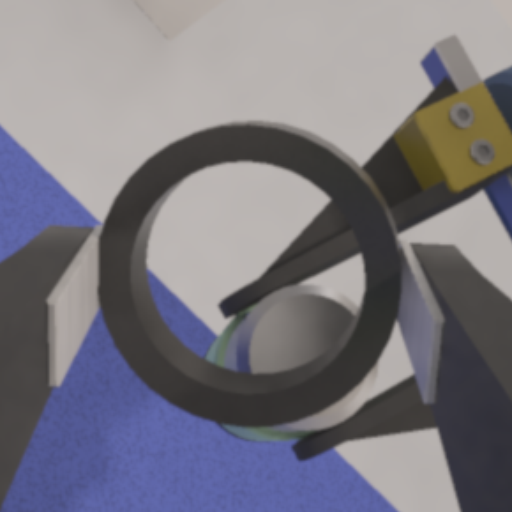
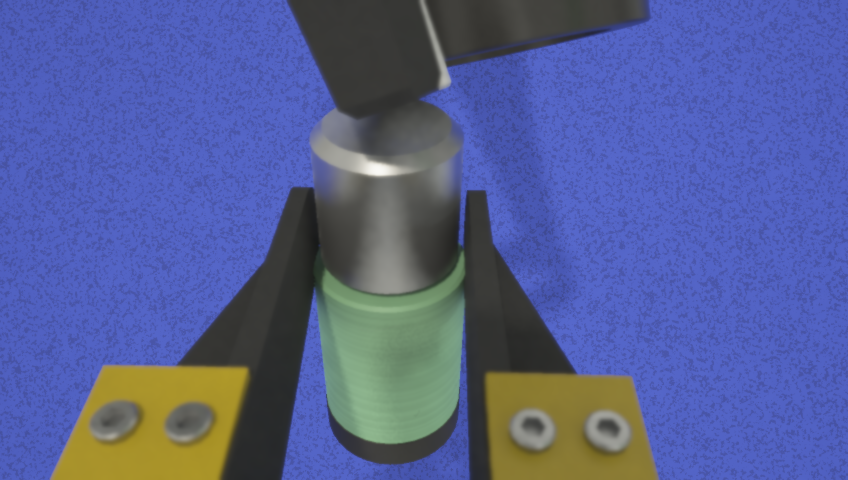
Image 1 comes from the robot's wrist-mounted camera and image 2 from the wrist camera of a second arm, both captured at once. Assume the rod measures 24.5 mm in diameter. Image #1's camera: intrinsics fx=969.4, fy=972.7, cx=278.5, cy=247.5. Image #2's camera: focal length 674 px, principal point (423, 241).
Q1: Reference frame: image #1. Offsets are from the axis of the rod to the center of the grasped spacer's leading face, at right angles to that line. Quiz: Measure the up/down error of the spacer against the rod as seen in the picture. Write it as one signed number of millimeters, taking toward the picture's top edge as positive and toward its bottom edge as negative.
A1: +12.8 mm
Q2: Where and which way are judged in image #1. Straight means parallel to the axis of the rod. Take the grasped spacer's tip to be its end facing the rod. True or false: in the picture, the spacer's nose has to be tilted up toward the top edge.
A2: False
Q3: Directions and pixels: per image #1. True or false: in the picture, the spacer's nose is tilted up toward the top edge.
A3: True
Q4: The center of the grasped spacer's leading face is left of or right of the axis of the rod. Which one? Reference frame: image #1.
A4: Left
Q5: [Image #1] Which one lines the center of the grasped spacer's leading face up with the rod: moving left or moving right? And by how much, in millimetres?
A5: Right, 10.6 mm
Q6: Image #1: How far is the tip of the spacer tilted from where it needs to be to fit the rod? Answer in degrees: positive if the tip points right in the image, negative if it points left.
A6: +14°
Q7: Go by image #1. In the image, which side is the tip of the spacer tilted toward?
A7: Right
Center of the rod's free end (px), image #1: (310, 355)
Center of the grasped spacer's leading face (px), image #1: (255, 266)
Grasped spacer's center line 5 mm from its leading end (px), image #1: (250, 273)
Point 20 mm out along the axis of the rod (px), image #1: (334, 343)
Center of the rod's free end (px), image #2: (386, 123)
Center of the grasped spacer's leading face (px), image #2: (493, 54)
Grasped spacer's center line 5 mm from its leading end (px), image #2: (487, 20)
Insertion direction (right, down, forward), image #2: [-0.01, 0.80, 0.60]
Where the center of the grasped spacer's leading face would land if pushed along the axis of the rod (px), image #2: (488, 116)
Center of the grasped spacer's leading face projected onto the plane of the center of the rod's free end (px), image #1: (247, 277)
